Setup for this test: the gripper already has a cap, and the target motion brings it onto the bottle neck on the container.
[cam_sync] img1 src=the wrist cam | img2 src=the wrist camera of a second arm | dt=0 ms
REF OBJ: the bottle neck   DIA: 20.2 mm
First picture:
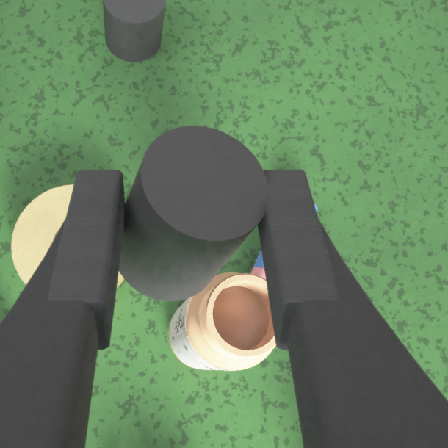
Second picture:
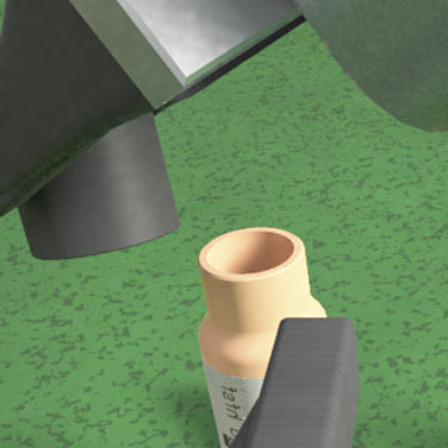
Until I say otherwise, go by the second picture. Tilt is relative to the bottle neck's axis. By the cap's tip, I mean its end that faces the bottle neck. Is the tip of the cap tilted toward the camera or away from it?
toward

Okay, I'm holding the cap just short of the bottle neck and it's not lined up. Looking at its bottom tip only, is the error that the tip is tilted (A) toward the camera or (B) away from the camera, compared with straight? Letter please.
A

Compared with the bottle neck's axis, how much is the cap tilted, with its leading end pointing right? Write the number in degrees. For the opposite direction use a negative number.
2

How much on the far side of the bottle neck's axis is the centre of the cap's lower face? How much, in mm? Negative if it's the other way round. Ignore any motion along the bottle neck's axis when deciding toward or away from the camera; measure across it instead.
-4.4

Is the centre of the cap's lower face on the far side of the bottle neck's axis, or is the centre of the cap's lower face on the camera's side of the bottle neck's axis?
Camera's side
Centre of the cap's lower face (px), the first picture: [165, 249]
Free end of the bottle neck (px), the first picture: [246, 314]
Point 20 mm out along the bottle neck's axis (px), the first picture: [265, 306]
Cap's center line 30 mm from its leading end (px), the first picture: [203, 184]
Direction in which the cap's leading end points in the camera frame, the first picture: [-0.27, 0.53, 0.80]
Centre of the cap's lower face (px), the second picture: [108, 239]
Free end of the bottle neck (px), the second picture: [250, 251]
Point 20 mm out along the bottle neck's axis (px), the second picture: [235, 156]
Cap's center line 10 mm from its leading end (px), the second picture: [92, 183]
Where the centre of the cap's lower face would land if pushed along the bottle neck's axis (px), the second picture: [120, 287]
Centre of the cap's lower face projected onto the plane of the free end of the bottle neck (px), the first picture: [163, 256]

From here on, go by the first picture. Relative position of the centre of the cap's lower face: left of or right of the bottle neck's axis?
Left

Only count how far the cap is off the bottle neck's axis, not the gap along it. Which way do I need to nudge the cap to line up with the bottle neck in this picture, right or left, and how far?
Right, 20.5 mm
